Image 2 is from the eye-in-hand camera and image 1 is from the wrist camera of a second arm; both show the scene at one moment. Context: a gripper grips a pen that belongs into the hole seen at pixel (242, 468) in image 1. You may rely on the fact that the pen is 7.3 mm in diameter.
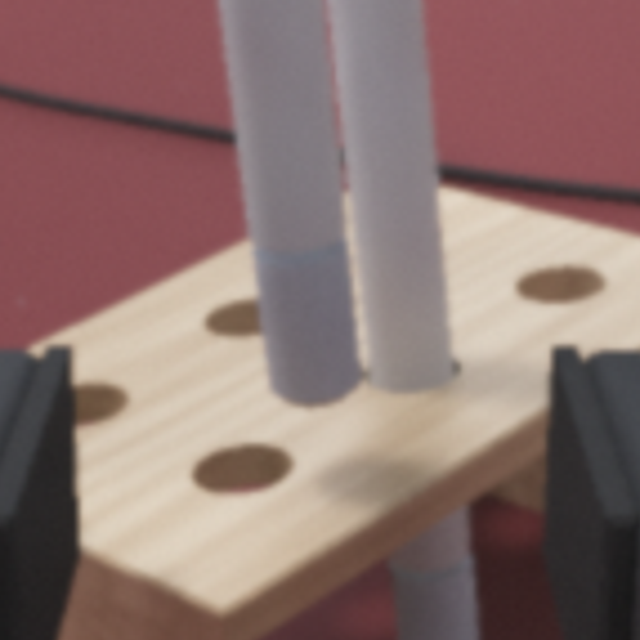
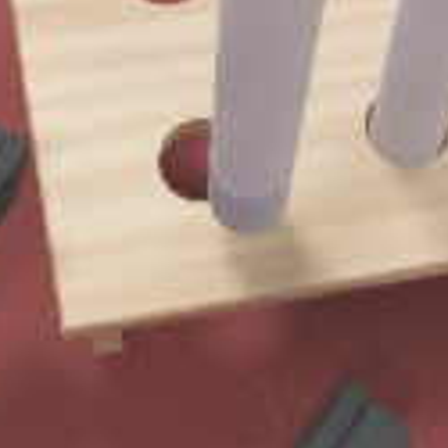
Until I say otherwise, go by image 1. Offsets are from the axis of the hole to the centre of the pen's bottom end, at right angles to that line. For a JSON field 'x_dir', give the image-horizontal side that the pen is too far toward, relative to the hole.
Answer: right

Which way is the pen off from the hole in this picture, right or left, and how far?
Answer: Right, 6.6 mm

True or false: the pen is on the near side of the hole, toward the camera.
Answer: True

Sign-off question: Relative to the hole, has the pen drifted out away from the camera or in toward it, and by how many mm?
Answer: In toward the camera, 2.7 mm
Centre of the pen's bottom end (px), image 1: (317, 393)
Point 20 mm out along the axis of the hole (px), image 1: (209, 237)
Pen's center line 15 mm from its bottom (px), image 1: (296, 210)
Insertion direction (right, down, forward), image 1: [0.11, 0.87, 0.49]
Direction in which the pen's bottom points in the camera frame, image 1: [0.10, 0.88, 0.46]
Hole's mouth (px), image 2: (201, 160)
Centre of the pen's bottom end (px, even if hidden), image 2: (247, 199)
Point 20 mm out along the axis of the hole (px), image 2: (199, 96)
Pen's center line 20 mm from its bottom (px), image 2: (255, 131)
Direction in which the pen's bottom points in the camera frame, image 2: [-0.04, 0.34, 0.94]
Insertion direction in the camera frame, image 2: [-0.02, 0.32, 0.95]
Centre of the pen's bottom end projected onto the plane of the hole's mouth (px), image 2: (246, 218)
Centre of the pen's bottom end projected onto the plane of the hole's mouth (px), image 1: (327, 473)

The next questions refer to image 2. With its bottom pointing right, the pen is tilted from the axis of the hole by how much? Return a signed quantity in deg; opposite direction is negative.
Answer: -1.2

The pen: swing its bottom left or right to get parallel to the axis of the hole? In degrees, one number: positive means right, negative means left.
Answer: 1.2
